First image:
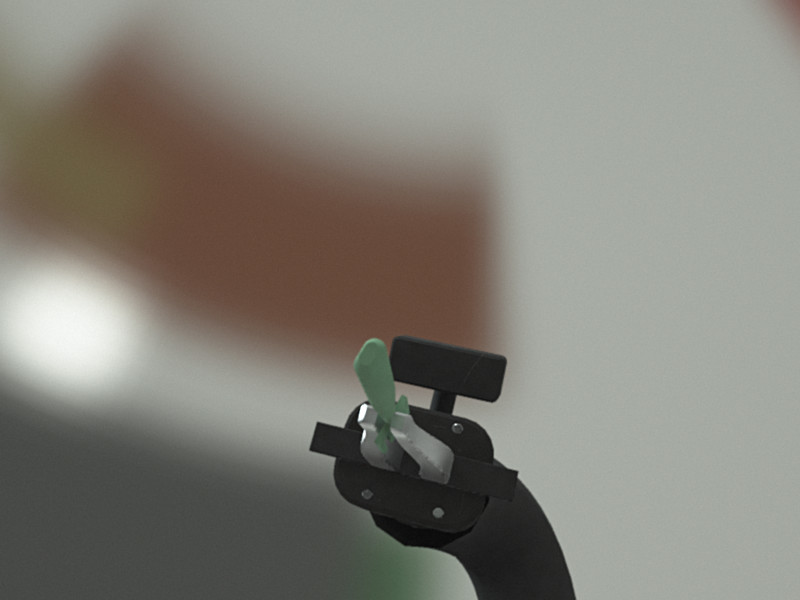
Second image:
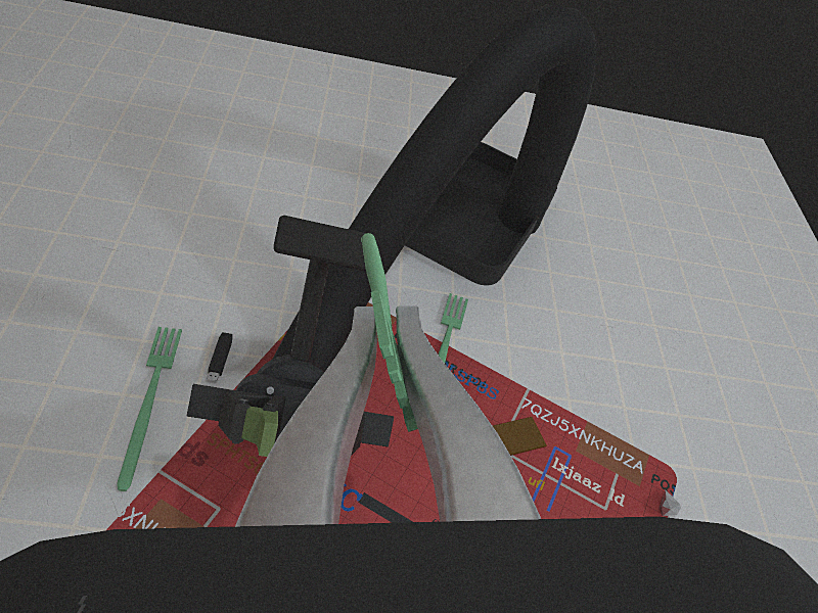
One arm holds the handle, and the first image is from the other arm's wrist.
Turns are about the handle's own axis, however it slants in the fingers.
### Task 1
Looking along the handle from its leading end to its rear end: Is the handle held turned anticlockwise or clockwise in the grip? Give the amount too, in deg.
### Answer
17° clockwise

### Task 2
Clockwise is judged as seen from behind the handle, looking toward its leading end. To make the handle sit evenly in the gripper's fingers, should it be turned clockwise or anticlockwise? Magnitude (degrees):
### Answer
17° clockwise

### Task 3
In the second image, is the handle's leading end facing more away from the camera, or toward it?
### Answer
Away

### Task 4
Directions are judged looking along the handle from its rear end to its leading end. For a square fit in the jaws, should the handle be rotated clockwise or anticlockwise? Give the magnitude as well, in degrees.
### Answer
17° clockwise

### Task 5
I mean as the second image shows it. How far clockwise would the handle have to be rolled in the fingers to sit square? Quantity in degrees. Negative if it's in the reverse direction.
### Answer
17
